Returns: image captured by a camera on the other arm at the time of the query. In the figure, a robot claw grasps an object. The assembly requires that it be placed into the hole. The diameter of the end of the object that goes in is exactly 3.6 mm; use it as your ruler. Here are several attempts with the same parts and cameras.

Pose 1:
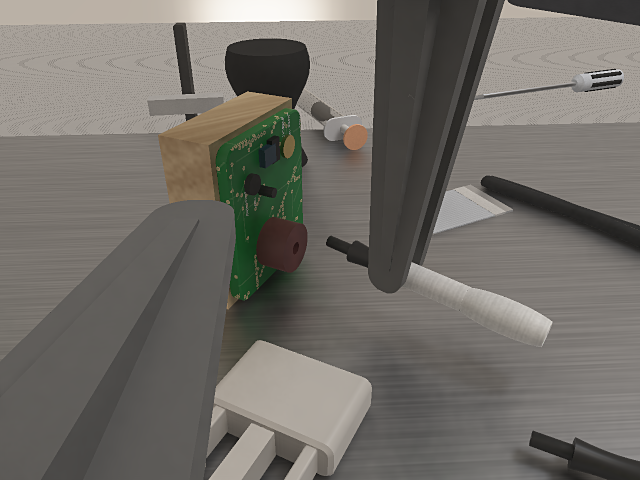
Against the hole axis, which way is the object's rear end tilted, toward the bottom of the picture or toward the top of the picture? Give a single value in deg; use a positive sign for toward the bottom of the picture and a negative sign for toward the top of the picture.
8.0

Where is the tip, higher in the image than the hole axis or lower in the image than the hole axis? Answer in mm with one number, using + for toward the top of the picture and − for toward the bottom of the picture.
5.0
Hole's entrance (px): (295, 248)
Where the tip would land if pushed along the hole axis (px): (299, 233)

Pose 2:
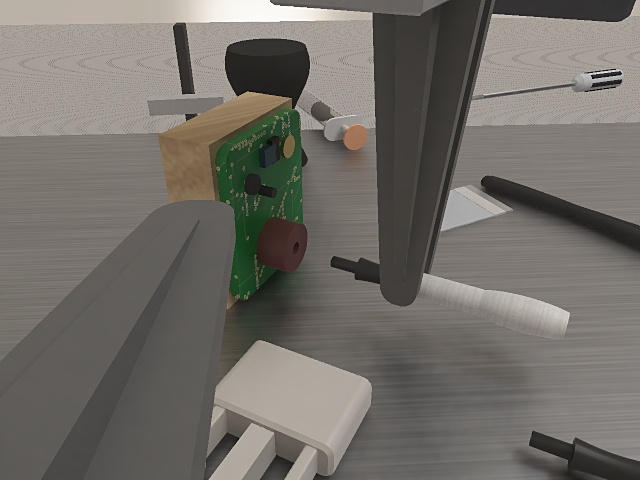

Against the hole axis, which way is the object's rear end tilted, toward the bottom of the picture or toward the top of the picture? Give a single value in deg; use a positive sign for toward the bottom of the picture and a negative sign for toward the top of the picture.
0.2

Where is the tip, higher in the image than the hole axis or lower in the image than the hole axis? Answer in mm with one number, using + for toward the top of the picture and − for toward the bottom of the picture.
-0.9
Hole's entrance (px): (295, 248)
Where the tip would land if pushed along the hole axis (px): (293, 250)
